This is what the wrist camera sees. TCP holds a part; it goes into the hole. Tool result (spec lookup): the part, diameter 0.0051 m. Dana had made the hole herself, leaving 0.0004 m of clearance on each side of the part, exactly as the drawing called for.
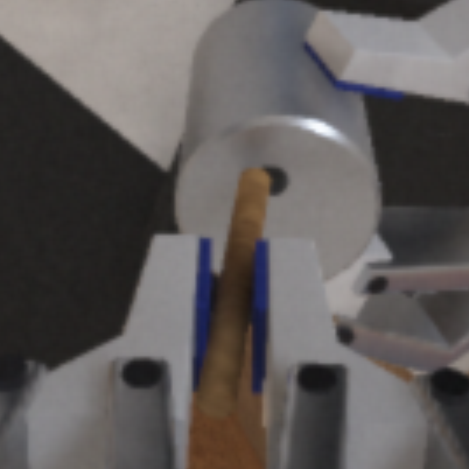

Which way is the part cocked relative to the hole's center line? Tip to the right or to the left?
right

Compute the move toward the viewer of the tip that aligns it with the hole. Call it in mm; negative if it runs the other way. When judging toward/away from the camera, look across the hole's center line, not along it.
-2.9

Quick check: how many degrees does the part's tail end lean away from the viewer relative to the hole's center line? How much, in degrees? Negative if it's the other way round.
5
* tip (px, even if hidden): (255, 178)
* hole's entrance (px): (270, 180)
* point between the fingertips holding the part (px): (232, 278)
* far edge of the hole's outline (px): (270, 196)
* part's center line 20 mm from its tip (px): (240, 260)
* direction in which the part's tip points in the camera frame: [0.11, -0.45, 0.89]
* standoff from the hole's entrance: 3.7 mm
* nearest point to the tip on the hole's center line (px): (270, 193)
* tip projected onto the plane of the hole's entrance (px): (255, 166)
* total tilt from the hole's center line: 8°
